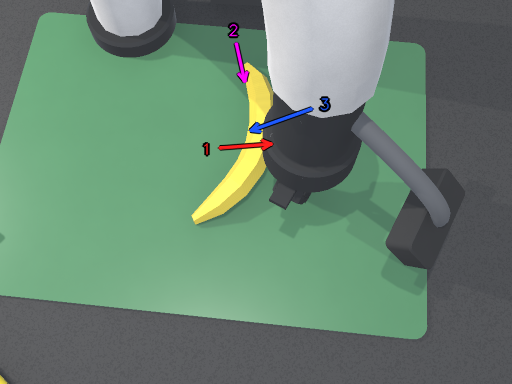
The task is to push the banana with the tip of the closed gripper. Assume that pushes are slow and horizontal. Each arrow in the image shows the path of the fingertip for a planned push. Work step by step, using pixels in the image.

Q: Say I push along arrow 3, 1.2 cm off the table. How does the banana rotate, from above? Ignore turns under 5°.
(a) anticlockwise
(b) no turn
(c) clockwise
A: Center of mass: (250, 142)
Path: (311, 108) to (251, 130)
Looking along the push, its line passes 1.1 cm right of the center of mass.
Pushing on the right turns it counterclockwise.
Answer: a
